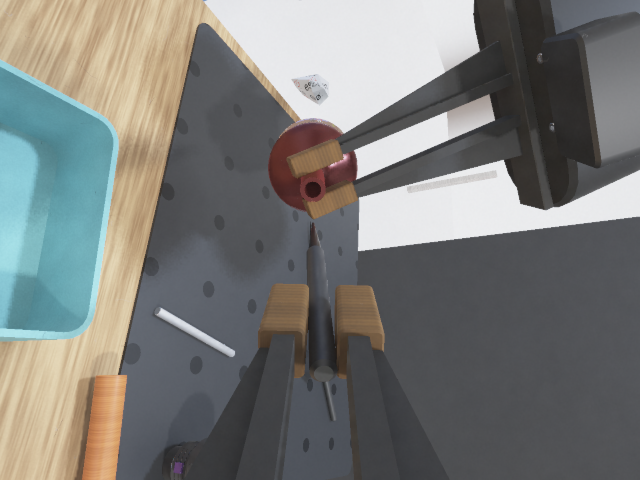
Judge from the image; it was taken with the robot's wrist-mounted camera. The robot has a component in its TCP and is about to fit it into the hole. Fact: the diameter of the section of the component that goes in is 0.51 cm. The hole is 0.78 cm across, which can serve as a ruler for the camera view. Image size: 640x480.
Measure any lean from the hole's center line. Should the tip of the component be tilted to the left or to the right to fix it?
The tip should be tilted to the right.
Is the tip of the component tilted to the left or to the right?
The tip is tilted to the left.
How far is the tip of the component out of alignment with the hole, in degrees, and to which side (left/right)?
2 degrees, left
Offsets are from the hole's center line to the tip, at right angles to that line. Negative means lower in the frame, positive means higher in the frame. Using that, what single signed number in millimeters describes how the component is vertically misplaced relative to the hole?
-8.8 mm
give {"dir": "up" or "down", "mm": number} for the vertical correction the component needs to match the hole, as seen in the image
{"dir": "up", "mm": 8.8}
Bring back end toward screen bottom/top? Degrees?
Toward screen top, 3°
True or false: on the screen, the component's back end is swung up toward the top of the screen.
False
